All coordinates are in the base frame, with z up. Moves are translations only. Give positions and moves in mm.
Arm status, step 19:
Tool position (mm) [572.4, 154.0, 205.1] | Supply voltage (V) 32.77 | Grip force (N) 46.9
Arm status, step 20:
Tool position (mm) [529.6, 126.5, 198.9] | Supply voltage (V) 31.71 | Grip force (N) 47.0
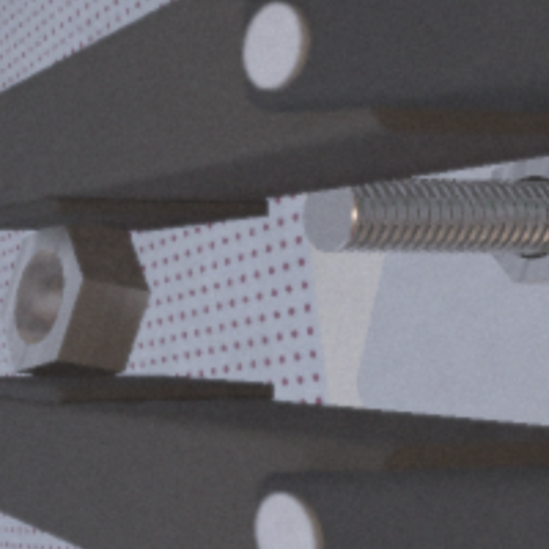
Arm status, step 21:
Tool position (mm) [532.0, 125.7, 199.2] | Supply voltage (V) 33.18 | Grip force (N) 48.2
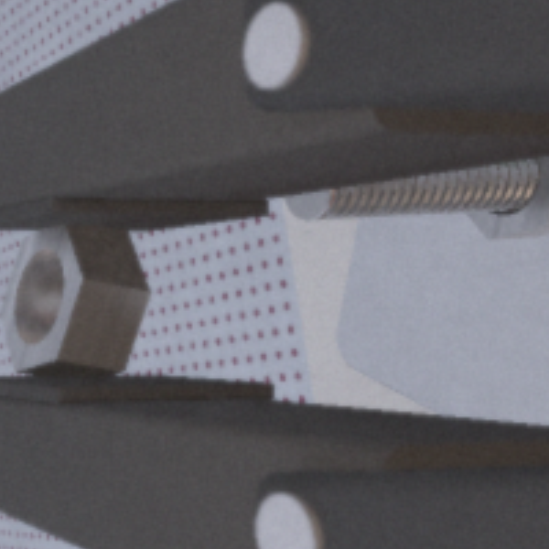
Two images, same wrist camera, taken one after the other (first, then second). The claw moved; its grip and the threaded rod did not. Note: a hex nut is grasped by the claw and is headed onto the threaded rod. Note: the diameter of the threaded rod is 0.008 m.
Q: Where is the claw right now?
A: [532.0, 125.7, 199.2]

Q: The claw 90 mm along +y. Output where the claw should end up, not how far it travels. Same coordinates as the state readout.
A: [532.0, 215.7, 199.2]

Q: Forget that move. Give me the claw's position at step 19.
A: [572.4, 154.0, 205.1]
